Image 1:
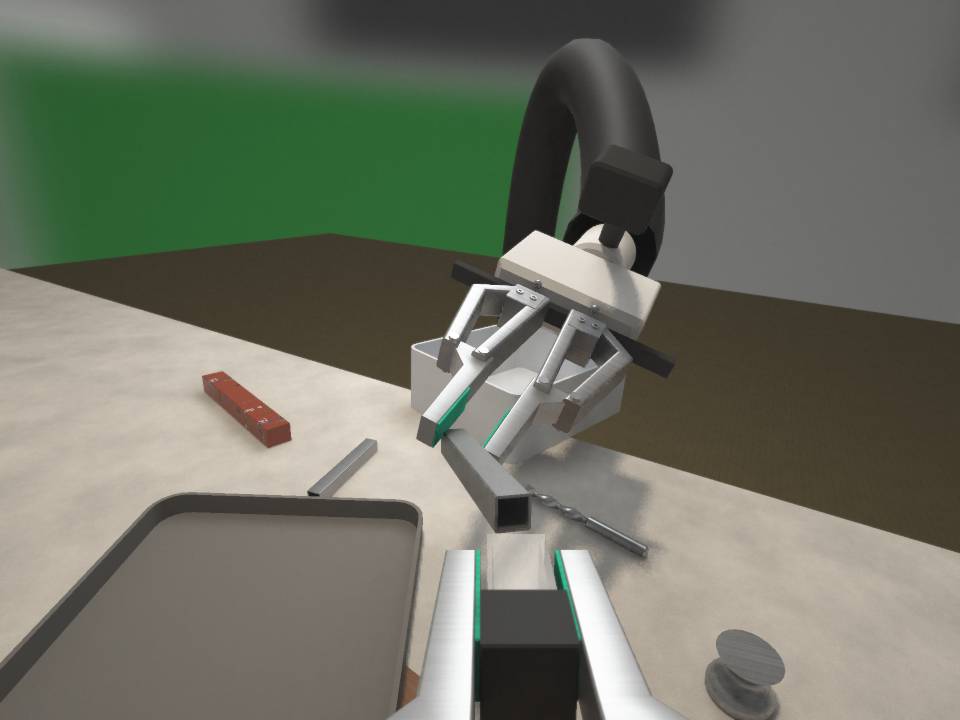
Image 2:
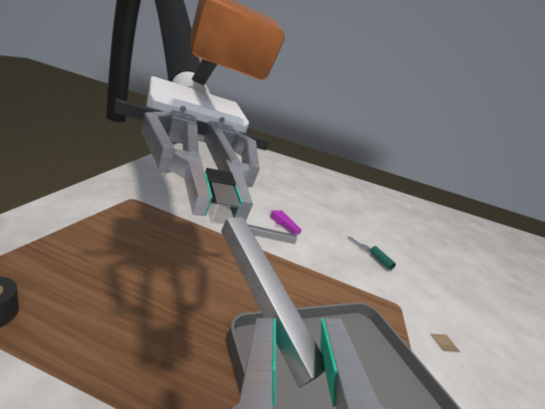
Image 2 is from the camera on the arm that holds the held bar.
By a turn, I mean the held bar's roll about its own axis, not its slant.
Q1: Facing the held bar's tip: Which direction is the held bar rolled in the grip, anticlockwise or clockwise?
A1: anticlockwise

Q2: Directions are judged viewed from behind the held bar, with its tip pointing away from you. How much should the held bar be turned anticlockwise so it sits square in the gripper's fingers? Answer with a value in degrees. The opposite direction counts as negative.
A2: 27

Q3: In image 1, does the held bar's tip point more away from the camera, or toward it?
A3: toward

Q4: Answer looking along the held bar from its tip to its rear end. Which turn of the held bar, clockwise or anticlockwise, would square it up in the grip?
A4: clockwise
